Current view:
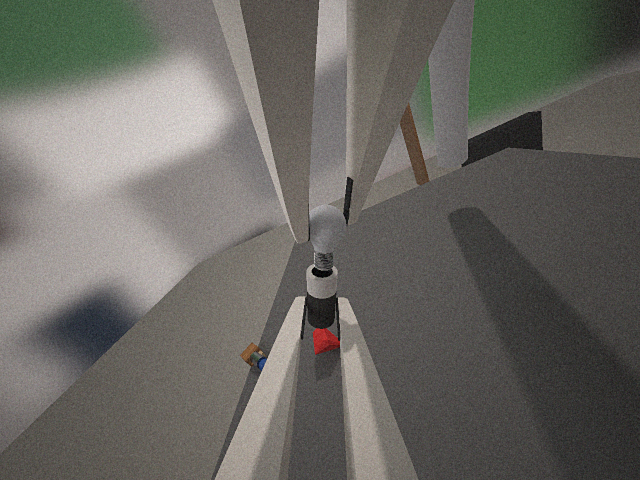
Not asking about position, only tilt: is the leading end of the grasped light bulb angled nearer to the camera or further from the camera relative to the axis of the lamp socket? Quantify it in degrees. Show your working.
If it were straight, the grasped light bulb would be seen about 56° from end-on
It's seen about 58° from end-on
Its rear end leans 58 - 56 = 2° further from the camera, so its leading end points nearer to the camera
So: nearer, 2 degrees

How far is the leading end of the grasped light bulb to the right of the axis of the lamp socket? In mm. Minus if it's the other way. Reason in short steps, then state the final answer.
Leading end at (323, 265), lamp socket at (322, 271)
Gap along the axis ≈ 3.2 mm
Pushed straight in, it lands at (323, 269)
Its miss has a component of 1.5 px to the right
Scale that way ≈ 1.42 px/mm
Offset = 1.5 / 1.42 = 1.1 mm
So: +1.1

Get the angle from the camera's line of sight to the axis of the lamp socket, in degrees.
55 degrees

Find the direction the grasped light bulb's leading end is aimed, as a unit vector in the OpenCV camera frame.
[-0.03, 0.90, 0.43]

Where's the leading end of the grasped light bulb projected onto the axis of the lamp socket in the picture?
(322, 267)
